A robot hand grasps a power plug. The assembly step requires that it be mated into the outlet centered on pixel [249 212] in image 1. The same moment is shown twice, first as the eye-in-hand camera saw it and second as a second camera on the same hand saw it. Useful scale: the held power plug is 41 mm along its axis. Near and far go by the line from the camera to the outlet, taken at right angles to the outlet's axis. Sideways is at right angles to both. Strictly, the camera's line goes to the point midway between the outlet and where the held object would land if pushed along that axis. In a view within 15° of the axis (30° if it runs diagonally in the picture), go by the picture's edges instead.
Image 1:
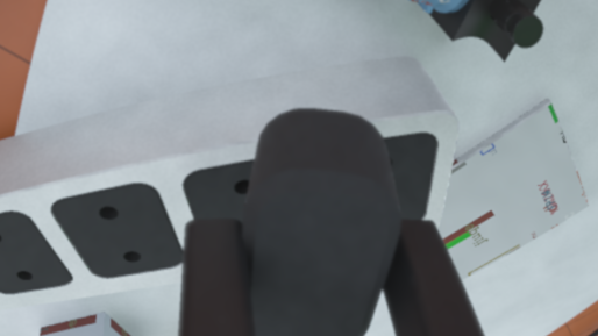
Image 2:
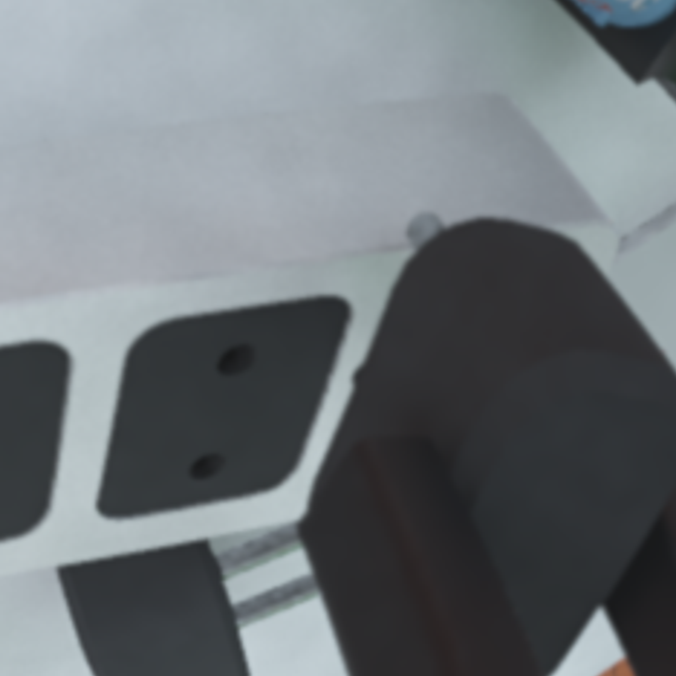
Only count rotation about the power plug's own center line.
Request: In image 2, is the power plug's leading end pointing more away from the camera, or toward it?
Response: away
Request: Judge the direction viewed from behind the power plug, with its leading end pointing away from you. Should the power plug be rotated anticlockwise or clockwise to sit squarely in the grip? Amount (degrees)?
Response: 3° clockwise
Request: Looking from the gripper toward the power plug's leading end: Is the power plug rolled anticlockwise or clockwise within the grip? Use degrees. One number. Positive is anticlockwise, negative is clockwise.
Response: 3
